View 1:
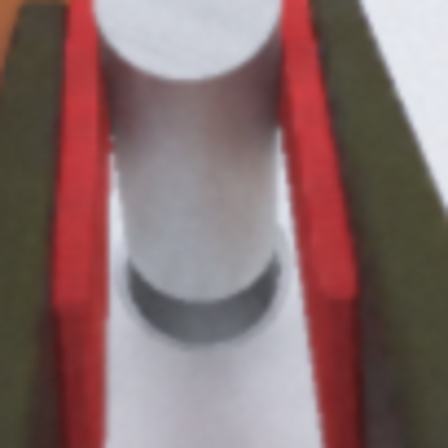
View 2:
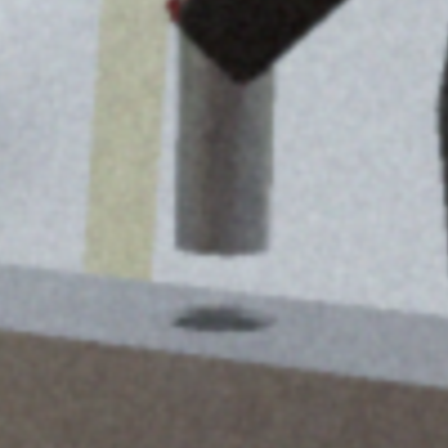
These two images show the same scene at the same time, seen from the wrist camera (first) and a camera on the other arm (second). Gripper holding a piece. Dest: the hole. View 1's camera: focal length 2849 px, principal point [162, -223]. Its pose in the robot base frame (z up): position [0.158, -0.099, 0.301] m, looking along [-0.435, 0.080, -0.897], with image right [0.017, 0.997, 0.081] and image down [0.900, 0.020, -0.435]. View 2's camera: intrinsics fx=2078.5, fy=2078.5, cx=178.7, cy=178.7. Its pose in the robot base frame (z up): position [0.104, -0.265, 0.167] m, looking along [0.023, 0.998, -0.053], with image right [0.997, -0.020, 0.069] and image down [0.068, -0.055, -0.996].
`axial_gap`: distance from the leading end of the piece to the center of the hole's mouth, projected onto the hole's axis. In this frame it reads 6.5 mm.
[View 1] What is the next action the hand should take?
It's lined up and straight, so guide it straight in.
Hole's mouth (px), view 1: [202, 265]
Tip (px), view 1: [200, 226]
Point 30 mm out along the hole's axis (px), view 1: [195, 57]
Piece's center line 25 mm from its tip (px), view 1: [190, 44]
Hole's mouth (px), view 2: [220, 318]
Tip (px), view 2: [222, 246]
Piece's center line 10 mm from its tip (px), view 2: [224, 133]
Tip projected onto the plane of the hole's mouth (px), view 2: [220, 318]
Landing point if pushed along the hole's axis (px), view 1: [202, 265]
